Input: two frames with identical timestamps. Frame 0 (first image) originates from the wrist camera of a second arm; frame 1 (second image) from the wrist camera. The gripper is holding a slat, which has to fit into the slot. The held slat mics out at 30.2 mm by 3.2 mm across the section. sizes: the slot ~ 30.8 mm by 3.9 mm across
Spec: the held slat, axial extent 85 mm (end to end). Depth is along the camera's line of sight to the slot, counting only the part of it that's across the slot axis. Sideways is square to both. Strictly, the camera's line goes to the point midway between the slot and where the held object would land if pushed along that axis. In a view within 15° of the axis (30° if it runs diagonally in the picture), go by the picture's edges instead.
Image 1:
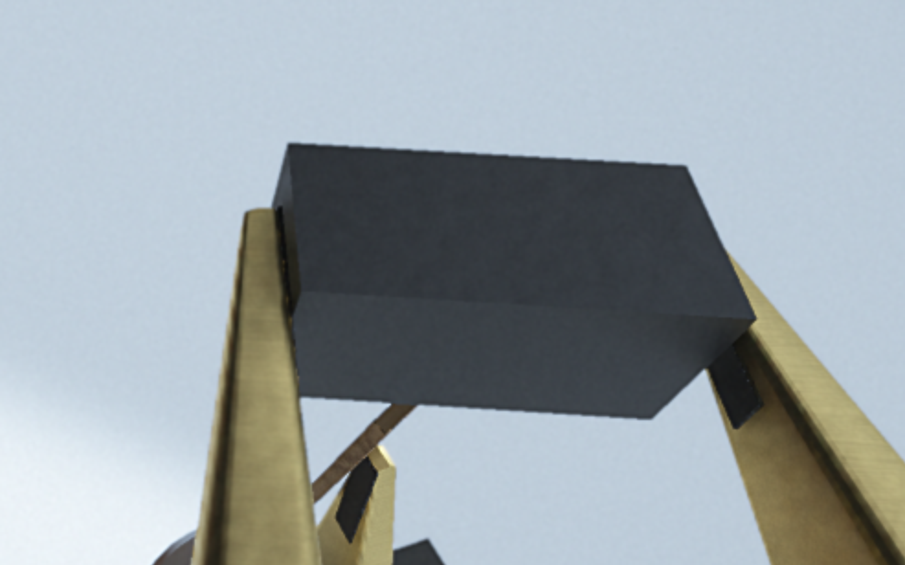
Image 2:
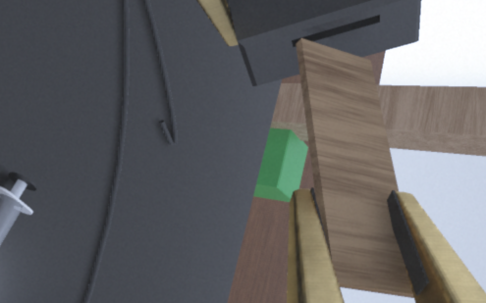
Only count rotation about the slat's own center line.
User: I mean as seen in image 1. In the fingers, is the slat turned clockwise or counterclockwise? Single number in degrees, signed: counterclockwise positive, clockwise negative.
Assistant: +22

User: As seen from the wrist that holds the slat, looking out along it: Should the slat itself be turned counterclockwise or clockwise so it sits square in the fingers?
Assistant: counterclockwise
